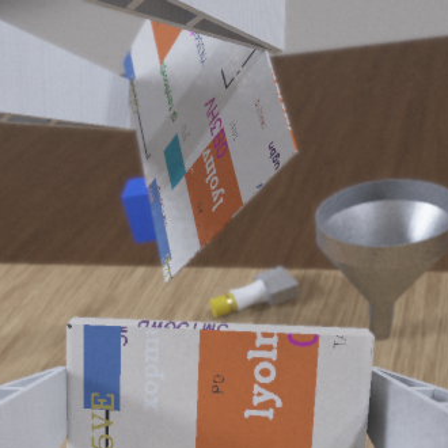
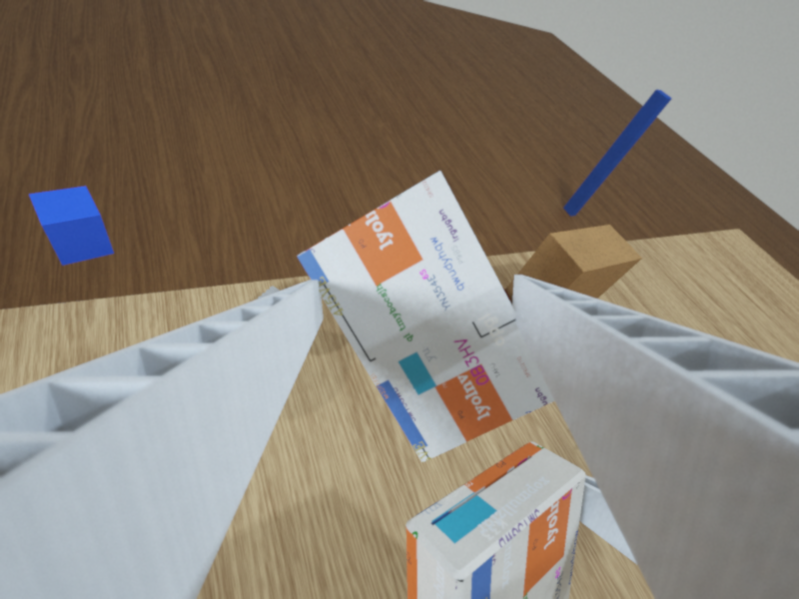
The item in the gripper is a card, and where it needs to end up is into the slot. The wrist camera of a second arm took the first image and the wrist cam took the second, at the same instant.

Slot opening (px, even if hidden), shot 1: x=218, y=323
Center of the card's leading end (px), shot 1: x=222, y=227
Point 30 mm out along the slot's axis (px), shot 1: x=223, y=201
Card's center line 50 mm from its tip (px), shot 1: x=186, y=77
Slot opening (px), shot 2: x=486, y=486
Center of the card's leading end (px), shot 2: x=489, y=431
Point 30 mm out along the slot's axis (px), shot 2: x=490, y=415
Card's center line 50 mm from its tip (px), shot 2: x=420, y=310
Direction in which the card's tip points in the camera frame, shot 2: [0.49, 0.86, 0.14]
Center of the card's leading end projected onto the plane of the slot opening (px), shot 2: x=486, y=486
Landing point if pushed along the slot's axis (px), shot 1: x=218, y=323
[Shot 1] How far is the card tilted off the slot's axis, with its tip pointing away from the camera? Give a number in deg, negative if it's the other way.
-26.2
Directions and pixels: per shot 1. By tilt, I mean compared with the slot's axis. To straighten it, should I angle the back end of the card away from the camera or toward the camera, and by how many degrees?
Toward the camera, 26.2 degrees
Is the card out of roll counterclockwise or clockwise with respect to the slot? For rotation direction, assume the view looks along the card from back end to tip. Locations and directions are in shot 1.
Clockwise
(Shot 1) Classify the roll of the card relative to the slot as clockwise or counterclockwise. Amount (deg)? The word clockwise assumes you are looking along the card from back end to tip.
Clockwise, 39.7°
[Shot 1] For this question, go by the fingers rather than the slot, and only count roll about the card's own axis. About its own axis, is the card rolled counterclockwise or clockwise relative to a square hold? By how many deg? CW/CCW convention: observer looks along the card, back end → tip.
Clockwise, 2.0°
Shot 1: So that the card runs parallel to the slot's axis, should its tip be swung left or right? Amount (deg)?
Left, 13.5°
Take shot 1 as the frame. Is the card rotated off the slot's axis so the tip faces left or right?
Right
